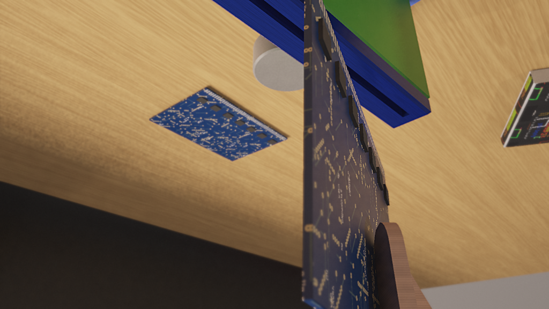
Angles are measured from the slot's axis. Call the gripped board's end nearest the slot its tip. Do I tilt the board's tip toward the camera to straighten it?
Yes.

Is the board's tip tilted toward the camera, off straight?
No.

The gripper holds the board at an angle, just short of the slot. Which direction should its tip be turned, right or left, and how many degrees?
Left, 2 degrees

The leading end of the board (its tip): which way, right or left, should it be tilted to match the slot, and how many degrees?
Left, 2°

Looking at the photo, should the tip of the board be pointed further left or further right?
It should be pointed further left.

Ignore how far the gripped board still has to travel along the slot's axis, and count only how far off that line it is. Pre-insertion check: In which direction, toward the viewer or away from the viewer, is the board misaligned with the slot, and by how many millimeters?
Away from the viewer, 1.7 mm

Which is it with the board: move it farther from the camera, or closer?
Move it closer to the camera, 1.7 mm.

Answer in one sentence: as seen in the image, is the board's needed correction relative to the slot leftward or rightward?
Its needed correction is leftward.

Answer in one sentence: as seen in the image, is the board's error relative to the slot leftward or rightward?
Its error is rightward.

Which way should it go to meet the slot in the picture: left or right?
Left

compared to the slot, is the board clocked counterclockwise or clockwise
clockwise

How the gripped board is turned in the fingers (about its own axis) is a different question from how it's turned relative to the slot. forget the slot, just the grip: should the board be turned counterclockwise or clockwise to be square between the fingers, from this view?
clockwise
